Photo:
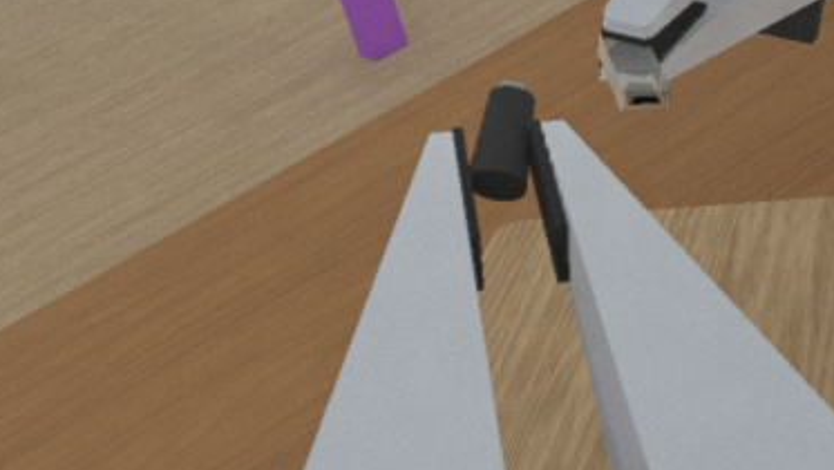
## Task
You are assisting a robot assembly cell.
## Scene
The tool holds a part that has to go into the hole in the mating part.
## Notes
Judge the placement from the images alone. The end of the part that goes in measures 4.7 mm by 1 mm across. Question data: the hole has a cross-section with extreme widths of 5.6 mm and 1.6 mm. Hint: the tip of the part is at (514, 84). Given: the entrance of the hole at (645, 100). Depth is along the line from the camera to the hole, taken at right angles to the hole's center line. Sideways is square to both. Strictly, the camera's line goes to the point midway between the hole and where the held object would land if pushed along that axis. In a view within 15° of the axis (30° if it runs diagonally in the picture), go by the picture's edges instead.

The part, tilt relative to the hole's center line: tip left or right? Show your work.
Tip at (514, 84)
30 mm back along its center line: (498, 174)
If it were straight, that would be at (537, 176)
The difference has a component of 36.0 px left
At about 6.79 px/mm, that's 36.0 / 6.79 = 5.3 mm
Its tail end leans asin(5.3 / 30) = 10° that way, so its tip points right
Answer: right
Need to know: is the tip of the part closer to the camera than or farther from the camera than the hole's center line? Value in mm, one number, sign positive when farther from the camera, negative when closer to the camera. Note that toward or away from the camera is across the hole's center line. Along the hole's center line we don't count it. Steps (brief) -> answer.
Tip at (514, 84), hole at (645, 100)
Gap along the axis ≈ 1.0 mm
Pushed straight in, it lands at (513, 81)
Its miss has a component of 62.1 px closer to the camera
Scale that way ≈ 5.17 px/mm
Offset = 62.1 / 5.17 = 12.0 mm
Answer: -12.0
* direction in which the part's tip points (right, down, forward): [0.17, -0.55, 0.81]
